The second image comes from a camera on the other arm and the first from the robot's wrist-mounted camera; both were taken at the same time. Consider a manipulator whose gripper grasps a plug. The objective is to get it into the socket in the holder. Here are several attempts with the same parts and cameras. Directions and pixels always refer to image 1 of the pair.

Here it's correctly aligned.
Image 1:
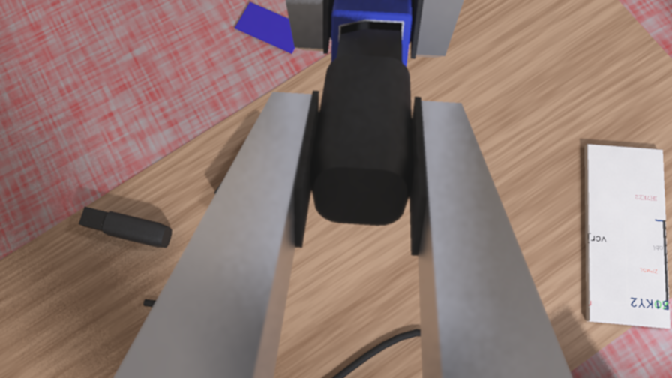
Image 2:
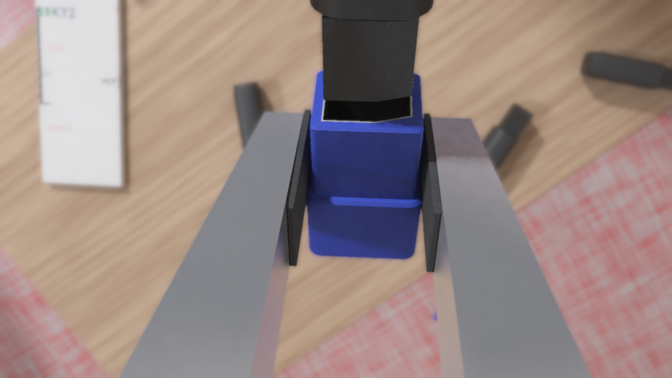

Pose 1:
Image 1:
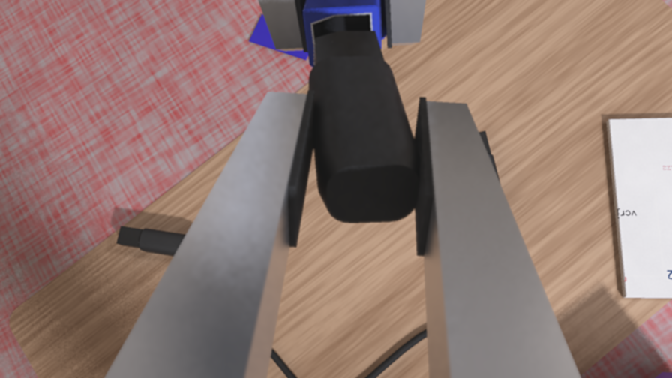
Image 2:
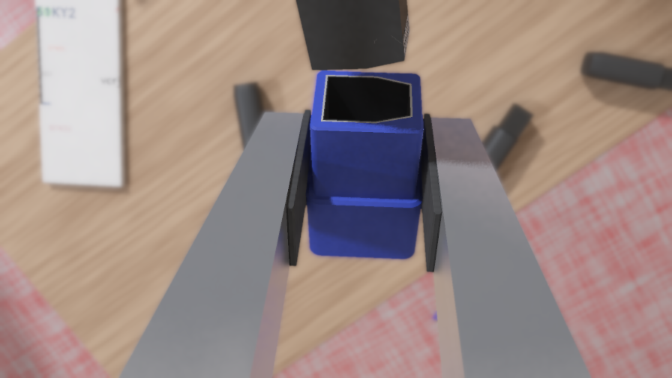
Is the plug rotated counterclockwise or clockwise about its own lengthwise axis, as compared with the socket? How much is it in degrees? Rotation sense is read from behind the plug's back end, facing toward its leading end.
7 degrees clockwise

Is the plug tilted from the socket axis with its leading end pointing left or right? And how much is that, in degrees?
9 degrees left

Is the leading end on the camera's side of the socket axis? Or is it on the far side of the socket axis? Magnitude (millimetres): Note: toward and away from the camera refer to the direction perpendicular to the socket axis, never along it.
1.6 mm to the camera's side
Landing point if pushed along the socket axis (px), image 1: (346, 32)
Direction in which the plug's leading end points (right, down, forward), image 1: [-0.08, -0.61, 0.79]
